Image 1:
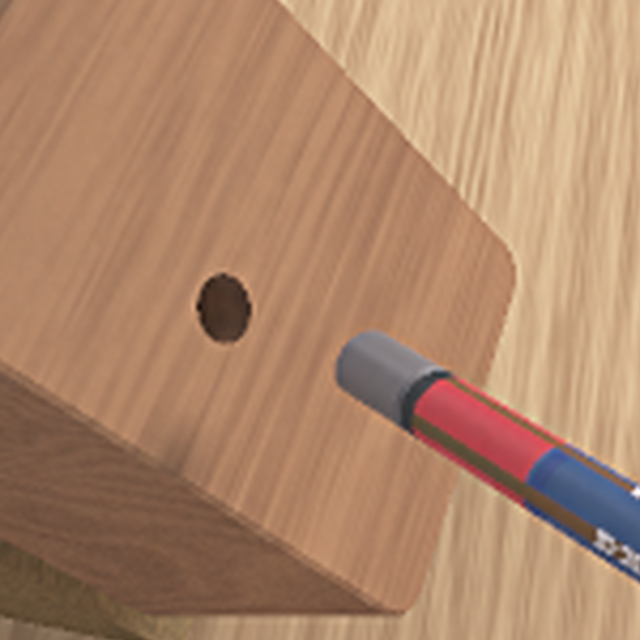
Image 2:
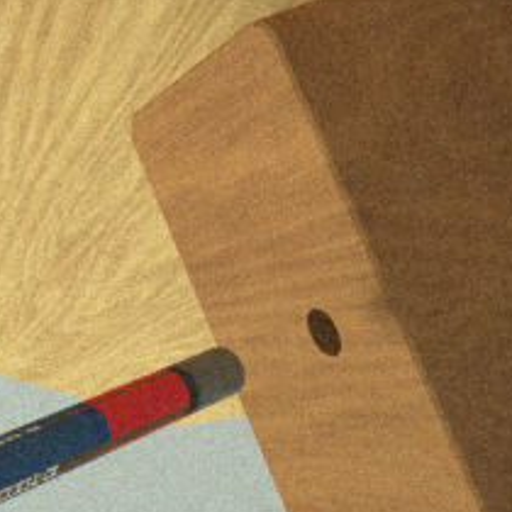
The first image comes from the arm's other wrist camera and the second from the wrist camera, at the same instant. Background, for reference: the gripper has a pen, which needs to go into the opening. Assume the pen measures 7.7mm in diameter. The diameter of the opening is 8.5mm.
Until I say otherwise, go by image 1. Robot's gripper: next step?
Swing the pen's back end 24 degrees up in the image and 15 degrees away from the camera, pivoting on its leading end. Shift the pen 7 mm up in the image and 3 mm away from the camera. Then slide it straight in.

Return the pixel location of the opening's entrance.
(224, 309)

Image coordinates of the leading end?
(359, 359)

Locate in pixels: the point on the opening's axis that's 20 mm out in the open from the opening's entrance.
(359, 295)

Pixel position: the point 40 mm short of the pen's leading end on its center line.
(602, 510)

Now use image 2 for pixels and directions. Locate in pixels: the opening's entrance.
(323, 332)

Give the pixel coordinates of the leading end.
(226, 369)

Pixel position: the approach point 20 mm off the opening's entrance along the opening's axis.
(219, 375)

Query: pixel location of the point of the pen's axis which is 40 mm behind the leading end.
(53, 445)

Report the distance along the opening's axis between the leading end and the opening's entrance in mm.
22 mm

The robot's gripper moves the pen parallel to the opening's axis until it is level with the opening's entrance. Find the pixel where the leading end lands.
(346, 320)

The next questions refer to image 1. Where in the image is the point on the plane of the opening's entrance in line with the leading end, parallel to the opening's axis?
(207, 371)
